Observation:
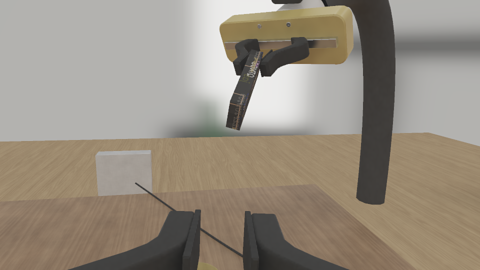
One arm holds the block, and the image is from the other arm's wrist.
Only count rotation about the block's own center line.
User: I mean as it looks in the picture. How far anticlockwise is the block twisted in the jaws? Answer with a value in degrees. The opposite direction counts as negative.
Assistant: -25
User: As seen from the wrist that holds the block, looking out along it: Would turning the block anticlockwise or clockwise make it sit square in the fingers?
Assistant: Clockwise
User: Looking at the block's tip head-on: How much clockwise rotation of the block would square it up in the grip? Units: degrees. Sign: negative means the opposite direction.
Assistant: -25
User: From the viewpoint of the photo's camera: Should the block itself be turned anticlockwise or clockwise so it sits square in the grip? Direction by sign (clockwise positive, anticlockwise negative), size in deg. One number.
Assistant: -25
